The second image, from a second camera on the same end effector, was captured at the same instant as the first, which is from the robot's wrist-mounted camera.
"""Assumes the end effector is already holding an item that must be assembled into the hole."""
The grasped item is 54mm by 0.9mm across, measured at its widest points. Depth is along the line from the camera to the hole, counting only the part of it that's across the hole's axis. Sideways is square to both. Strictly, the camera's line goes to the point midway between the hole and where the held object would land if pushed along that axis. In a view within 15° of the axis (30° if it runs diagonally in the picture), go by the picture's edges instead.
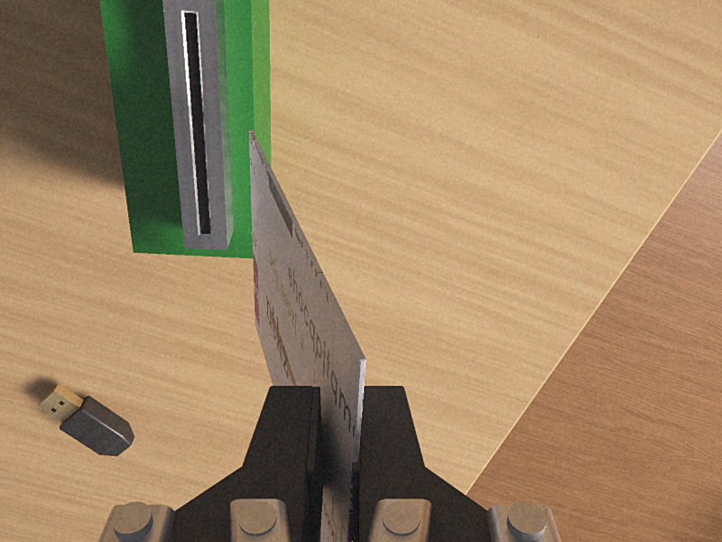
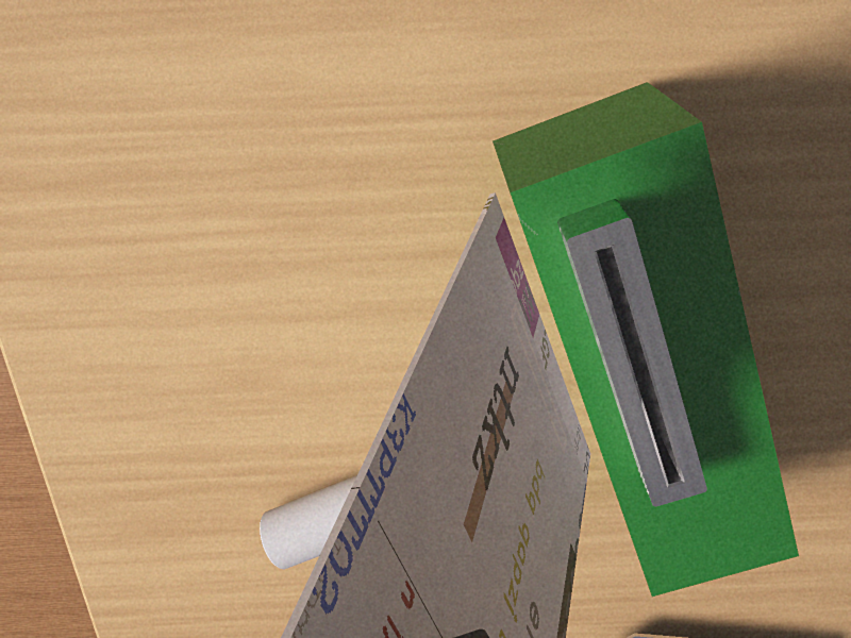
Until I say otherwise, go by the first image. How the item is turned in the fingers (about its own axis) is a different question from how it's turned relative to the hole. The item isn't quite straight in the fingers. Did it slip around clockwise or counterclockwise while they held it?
It slipped around clockwise, 3 degrees.
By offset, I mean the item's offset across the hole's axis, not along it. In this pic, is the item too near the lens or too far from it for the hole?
Too far
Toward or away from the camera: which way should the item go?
Toward the camera
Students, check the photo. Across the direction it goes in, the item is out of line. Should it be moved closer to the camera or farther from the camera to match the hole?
Closer
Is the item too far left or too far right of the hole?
right
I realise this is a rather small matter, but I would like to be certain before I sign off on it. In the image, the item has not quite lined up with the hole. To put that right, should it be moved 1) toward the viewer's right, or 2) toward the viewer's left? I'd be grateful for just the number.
2
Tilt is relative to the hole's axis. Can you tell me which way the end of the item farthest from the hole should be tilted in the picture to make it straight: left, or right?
Left
